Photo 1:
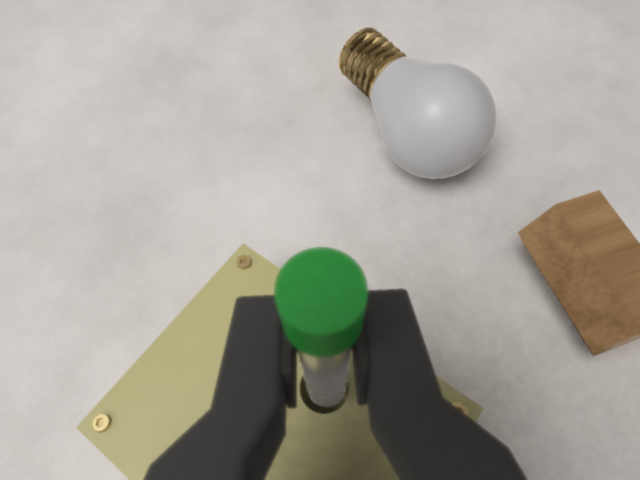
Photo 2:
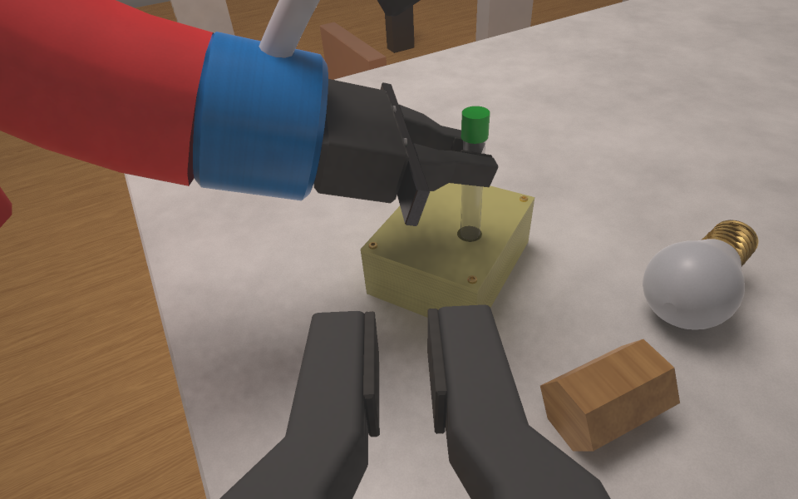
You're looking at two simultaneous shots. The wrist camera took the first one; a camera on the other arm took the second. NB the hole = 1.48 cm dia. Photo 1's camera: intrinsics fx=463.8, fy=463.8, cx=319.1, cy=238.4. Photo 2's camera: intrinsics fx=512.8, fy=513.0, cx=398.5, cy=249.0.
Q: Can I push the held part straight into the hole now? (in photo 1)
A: Yes. It's lined up and straight, so push it straight in.
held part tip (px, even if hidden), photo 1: (326, 387)
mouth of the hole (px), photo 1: (324, 387)
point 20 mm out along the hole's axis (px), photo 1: (323, 373)
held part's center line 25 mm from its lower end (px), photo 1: (325, 368)
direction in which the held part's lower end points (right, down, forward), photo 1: [0.02, 0.47, 0.88]
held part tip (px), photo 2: (470, 234)
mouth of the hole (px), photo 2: (469, 233)
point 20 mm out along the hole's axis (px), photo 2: (470, 206)
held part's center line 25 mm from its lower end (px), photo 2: (471, 200)
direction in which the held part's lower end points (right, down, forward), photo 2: [0.06, 0.75, 0.66]
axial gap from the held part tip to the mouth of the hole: 0.2 mm
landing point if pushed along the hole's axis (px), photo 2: (470, 234)
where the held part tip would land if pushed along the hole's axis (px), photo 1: (326, 387)
